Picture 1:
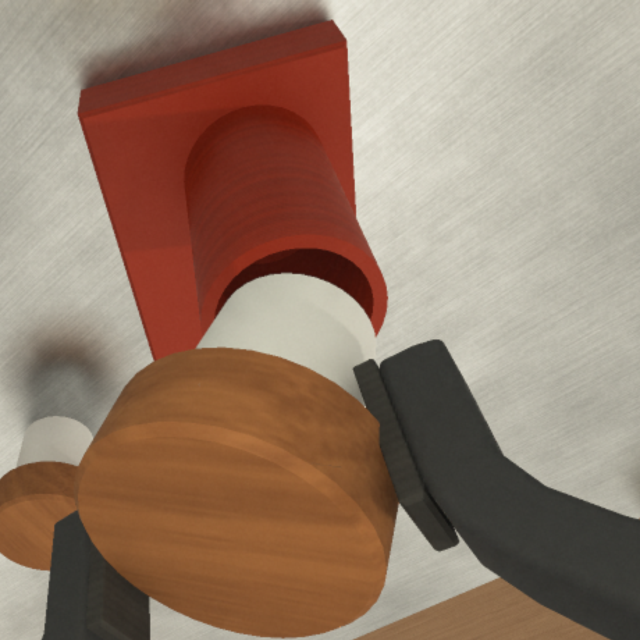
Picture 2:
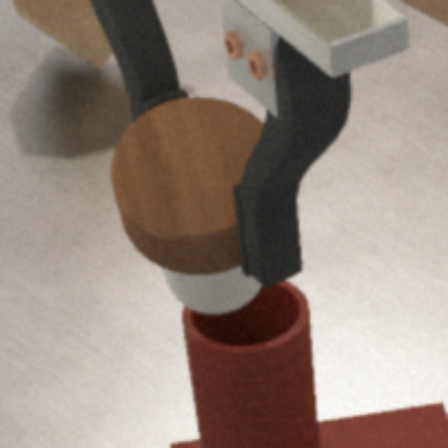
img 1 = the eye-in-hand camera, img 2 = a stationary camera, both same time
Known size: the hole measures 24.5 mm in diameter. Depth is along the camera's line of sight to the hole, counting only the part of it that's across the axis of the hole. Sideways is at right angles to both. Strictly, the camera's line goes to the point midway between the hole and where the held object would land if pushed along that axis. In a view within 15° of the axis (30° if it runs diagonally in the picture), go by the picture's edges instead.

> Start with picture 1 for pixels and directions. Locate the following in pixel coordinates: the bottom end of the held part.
[294, 341]
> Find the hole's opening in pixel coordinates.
[292, 317]
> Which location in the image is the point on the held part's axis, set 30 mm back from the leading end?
[233, 501]
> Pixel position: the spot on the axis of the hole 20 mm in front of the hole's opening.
[316, 403]
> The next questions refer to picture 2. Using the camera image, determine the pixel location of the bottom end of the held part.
[215, 270]
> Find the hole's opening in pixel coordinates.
[245, 312]
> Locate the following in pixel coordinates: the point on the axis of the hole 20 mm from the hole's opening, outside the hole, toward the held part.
[237, 234]
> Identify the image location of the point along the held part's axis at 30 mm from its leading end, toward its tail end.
[198, 185]
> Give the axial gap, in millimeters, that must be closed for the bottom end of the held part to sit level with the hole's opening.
12.9 mm
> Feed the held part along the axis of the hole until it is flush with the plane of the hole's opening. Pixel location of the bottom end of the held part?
[221, 319]
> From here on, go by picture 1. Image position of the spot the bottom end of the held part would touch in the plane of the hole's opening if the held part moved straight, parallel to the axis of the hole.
[280, 289]
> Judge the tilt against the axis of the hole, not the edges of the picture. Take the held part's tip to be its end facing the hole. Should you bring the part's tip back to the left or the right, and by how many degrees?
The left, 21°
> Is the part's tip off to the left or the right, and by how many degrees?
The right, 21°
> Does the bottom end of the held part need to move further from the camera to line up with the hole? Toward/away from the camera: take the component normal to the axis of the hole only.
yes
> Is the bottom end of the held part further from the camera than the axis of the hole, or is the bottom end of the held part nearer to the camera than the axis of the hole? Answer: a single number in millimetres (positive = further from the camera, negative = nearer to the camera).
-5.7
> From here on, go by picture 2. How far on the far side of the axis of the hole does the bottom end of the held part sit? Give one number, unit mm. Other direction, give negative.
-1.7
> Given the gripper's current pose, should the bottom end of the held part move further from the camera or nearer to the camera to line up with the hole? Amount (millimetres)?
further, 1.7 mm
